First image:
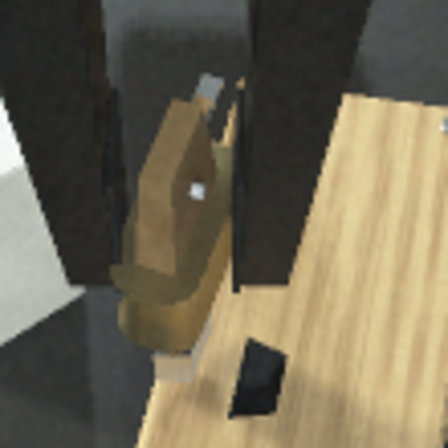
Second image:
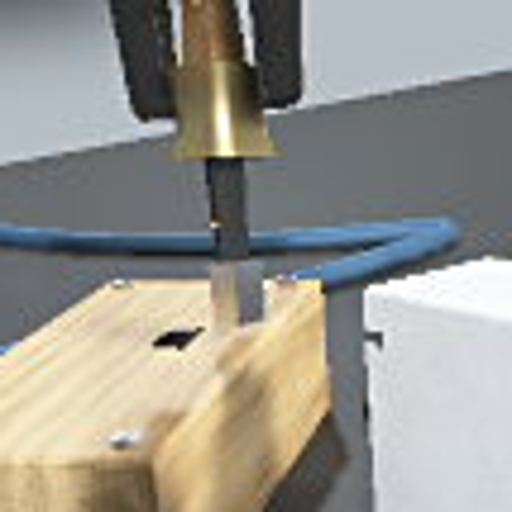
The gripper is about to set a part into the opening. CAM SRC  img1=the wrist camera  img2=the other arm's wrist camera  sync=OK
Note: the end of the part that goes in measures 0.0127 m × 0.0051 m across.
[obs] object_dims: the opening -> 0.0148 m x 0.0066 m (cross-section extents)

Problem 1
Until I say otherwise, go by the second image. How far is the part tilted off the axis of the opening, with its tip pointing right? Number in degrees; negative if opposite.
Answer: 0
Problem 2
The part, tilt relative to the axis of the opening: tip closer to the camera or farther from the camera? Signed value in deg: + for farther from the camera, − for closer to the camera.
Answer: -10
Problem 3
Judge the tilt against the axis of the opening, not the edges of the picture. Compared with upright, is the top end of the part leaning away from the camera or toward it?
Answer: away
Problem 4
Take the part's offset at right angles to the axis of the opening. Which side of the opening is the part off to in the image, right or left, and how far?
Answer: Right, 10.8 mm
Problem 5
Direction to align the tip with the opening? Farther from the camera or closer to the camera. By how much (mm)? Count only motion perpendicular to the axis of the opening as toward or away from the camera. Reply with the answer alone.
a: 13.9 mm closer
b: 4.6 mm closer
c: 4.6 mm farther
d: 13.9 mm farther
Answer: c
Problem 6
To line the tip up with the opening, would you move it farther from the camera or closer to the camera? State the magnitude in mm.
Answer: 4.6 mm farther
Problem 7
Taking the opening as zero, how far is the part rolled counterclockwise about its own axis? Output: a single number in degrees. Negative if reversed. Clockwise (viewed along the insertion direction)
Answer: -7
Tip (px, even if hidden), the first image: [186, 351]
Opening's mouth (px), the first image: [259, 380]
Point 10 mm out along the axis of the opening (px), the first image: [259, 344]
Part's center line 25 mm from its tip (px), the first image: [181, 280]
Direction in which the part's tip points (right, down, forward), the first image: [0.02, 0.46, 0.89]
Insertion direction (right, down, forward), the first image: [0.03, 0.60, 0.80]
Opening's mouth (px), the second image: [176, 338]
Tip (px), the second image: [239, 324]
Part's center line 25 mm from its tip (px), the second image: [226, 177]
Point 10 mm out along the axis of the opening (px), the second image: [171, 282]
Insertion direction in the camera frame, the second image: [0.07, 0.96, 0.25]
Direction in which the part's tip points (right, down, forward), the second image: [0.08, 0.99, 0.09]
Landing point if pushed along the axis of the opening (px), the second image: [240, 339]
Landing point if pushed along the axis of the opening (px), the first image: [187, 361]
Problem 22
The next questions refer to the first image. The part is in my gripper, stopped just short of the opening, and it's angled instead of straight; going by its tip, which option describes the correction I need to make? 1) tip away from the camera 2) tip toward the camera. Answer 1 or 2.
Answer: 2
